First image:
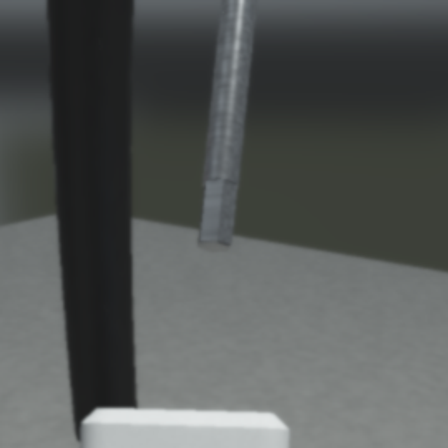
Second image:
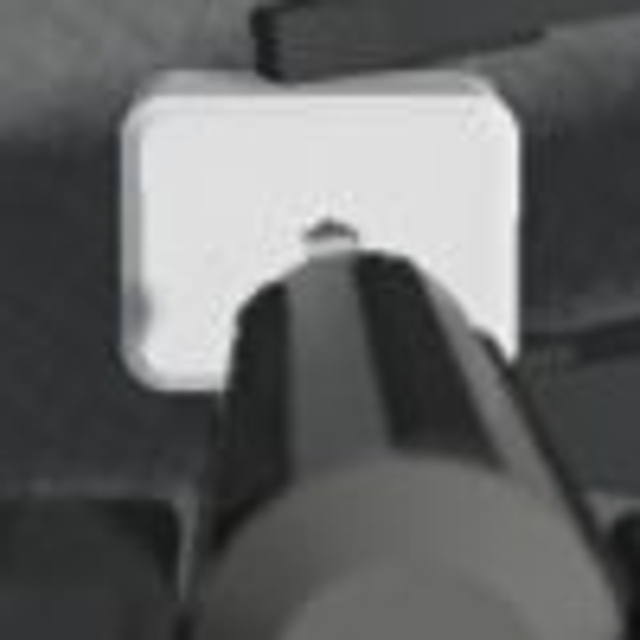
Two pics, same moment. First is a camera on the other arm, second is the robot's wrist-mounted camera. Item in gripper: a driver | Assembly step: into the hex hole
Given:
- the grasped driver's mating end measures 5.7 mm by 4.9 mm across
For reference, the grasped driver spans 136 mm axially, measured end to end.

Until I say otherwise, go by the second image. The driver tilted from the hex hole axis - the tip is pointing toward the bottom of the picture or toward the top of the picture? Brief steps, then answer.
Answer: Tip at (336, 267)
50 mm back along its center line: (350, 352)
If it were straight, that would be at (355, 405)
The difference has a component of 52.1 px toward the top of the picture
At about 14.89 px/mm, that's 52.1 / 14.89 = 3.5 mm
Its tail end leans asin(3.5 / 50) = 4° that way, so its tip points toward the bottom of the picture
So: down

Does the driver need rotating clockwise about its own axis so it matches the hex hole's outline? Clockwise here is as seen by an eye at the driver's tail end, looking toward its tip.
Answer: no

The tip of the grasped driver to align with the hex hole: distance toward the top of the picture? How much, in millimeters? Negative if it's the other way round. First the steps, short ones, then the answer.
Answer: Tip at (336, 267), hex hole at (329, 249)
Gap along the axis ≈ 27.0 mm
Pushed straight in, it lands at (328, 214)
Its miss has a component of 35.0 px toward the top of the picture
Scale that way ≈ 10.61 px/mm
Offset = 35.0 / 10.61 = 3.3 mm
So: -3.3

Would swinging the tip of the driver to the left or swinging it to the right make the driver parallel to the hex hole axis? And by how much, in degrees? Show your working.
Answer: Tip at (336, 267)
50 mm back along its center line: (350, 352)
If it were straight, that would be at (355, 405)
The difference has a component of 5.8 px to the left
At about 15.26 px/mm, that's 5.8 / 15.26 = 0.4 mm
Its tail end leans asin(0.4 / 50) = 0° that way
So: 0 degrees
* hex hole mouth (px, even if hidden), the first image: (187, 419)
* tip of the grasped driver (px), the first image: (214, 247)
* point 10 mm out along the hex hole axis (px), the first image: (189, 354)
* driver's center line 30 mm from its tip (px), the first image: (232, 66)
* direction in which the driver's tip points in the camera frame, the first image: [-0.11, 0.99, -0.10]
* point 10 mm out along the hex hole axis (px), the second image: (332, 269)
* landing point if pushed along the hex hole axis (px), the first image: (209, 419)

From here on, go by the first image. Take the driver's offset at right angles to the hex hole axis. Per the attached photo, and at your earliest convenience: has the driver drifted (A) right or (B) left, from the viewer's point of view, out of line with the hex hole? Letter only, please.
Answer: A

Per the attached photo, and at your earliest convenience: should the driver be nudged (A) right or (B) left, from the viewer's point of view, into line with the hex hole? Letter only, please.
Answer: B
